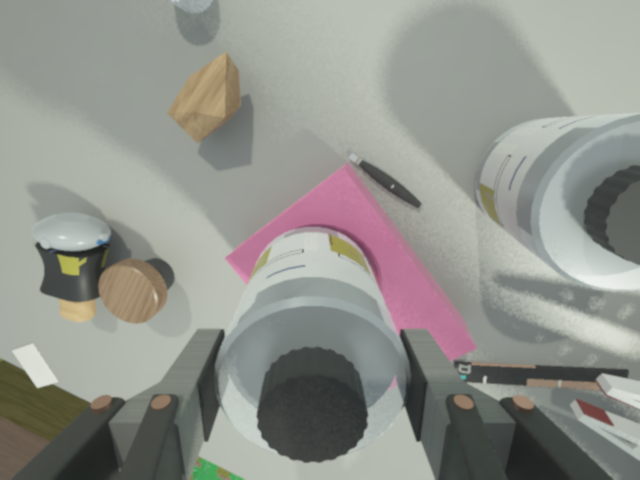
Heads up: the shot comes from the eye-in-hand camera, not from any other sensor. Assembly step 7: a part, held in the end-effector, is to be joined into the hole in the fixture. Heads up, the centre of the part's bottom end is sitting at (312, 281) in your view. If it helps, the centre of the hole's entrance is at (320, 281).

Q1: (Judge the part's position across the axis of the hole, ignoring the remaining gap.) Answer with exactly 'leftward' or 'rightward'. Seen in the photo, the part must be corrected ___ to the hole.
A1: rightward
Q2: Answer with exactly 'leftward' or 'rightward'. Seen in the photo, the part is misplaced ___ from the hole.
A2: leftward
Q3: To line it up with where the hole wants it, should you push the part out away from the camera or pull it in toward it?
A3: Push out
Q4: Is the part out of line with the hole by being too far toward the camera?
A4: Yes
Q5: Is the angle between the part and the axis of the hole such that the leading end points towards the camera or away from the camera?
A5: away
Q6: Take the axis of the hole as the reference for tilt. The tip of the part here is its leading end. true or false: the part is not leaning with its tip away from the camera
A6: false
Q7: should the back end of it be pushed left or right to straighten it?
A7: left
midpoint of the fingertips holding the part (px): (312, 354)
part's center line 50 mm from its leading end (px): (312, 336)
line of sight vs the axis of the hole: 28°
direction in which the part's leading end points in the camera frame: [0.00, -0.29, 0.96]
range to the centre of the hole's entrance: 19.7 cm
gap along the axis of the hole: 14.5 mm
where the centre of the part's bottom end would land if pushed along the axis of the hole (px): (316, 270)
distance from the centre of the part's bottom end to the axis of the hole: 7.1 mm
